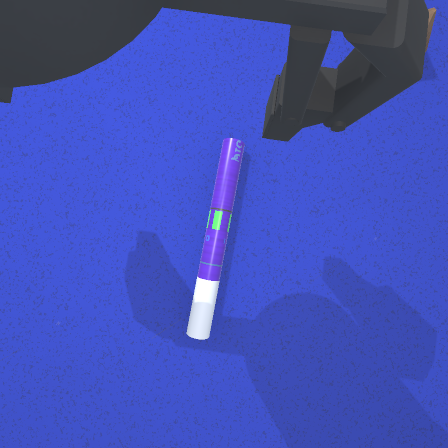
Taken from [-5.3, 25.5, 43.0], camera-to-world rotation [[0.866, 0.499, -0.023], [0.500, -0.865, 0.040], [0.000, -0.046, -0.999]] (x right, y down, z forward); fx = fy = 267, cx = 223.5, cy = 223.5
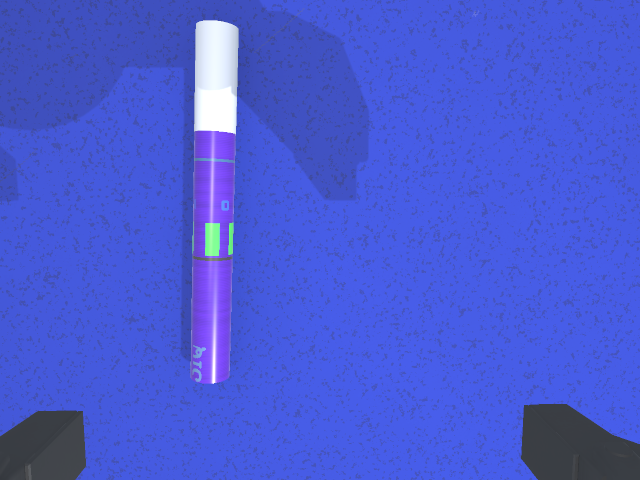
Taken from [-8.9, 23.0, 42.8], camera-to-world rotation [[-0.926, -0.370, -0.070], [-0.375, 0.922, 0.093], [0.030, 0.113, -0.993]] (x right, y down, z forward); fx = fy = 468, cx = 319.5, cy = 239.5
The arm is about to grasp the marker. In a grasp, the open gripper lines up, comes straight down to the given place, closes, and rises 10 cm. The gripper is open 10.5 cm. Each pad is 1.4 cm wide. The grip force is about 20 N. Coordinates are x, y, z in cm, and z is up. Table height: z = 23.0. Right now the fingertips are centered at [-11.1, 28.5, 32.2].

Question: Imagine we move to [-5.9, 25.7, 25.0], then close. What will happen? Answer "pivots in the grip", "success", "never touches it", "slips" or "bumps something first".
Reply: never touches it
